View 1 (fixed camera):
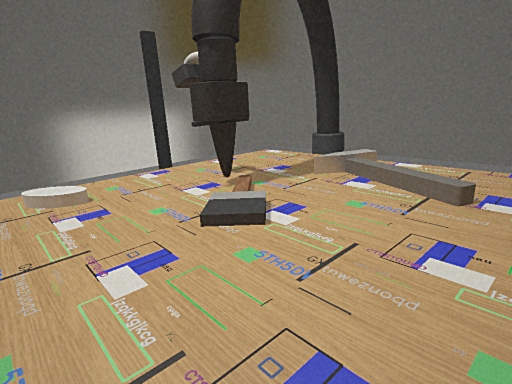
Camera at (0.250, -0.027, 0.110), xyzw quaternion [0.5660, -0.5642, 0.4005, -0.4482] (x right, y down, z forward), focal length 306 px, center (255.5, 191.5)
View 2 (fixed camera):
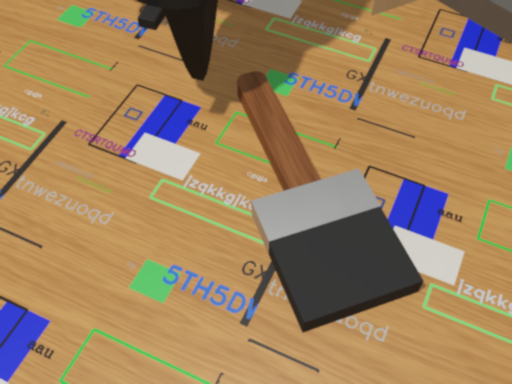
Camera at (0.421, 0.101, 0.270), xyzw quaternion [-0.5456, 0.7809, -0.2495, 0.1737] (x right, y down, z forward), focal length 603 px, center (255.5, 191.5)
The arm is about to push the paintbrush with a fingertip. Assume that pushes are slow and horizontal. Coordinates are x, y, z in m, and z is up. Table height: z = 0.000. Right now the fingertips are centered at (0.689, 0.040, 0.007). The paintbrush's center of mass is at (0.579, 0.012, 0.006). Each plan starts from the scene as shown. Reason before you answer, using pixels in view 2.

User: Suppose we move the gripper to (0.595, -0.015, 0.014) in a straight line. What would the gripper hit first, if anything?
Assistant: Path of the gripper's tip: (199, 77) to (346, 159)
Height above the table: 0.007 m to 0.014 m
After 0.028 m, a finger hits the paintbrush at (241, 91).
Answer: The paintbrush

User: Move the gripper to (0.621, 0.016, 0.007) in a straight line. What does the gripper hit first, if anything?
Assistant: Path of the gripper's tip: (199, 77) to (276, 147)
Height above the table: 0.007 m to 0.007 m
After 0.040 m, a finger hits the paintbrush at (249, 106).
Answer: The paintbrush
